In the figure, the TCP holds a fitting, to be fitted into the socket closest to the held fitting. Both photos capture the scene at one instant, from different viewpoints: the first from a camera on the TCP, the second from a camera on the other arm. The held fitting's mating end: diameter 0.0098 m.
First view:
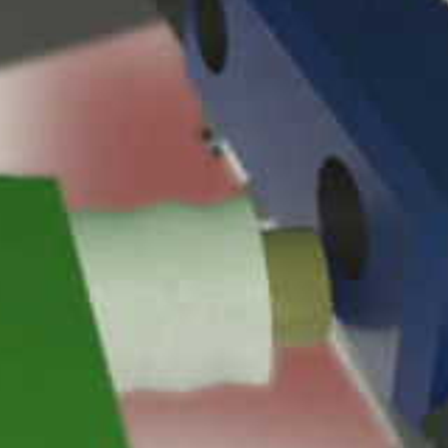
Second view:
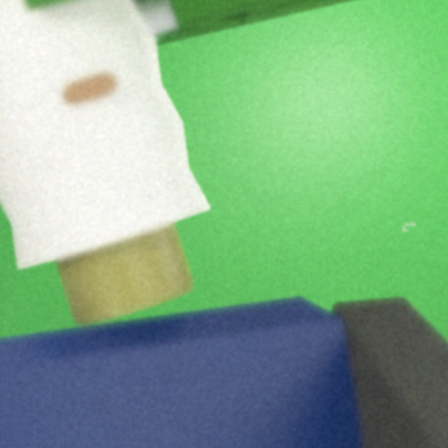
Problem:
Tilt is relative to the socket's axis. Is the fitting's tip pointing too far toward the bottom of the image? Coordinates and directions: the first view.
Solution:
Yes

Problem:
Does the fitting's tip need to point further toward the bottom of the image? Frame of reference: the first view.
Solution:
No

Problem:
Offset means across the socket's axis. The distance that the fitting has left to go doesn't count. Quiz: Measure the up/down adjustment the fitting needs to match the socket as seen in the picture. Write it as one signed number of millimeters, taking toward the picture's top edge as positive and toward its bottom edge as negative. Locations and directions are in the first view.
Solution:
+5.0 mm

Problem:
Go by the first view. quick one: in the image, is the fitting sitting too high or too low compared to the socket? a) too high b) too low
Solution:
b

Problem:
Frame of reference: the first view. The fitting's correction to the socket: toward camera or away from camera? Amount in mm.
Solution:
Toward camera, 5.6 mm.

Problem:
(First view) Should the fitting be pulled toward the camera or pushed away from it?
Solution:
pulled

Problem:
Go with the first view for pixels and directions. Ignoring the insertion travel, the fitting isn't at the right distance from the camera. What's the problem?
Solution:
It's too far from the camera.

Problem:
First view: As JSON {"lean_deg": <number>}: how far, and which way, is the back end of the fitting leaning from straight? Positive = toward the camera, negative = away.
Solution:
{"lean_deg": -10}

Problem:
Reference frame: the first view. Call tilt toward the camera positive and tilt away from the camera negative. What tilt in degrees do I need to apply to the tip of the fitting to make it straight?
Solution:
-10°

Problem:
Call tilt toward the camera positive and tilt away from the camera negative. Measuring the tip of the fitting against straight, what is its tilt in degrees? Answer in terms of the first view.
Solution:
+10°
